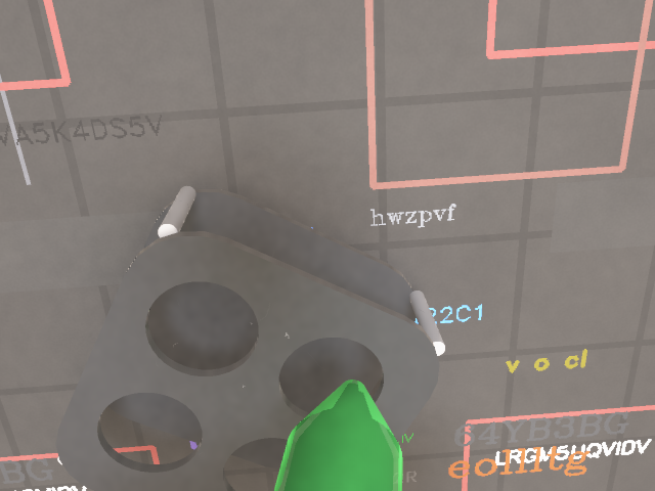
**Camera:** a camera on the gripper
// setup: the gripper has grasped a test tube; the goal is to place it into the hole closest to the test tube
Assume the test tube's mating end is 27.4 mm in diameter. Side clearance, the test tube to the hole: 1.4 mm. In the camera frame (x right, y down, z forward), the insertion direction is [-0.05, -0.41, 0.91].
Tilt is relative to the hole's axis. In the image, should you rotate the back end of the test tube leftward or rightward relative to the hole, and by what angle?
Rightward, 11°
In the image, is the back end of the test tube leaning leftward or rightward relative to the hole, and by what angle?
Leftward, 11°
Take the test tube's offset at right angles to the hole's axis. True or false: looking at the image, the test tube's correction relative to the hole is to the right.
False
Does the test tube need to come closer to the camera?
No.
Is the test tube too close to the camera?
Yes.
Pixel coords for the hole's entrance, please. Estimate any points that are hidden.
(331, 381)
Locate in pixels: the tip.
(353, 389)
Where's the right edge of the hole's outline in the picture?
(383, 375)
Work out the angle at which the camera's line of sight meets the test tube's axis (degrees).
39 degrees
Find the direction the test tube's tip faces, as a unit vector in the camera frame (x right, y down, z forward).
[0.13, -0.41, 0.90]
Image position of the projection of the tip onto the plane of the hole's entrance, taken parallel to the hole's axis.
(350, 373)
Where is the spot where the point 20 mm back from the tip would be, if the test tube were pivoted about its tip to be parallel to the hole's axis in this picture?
(361, 442)
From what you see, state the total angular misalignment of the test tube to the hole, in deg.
11 degrees
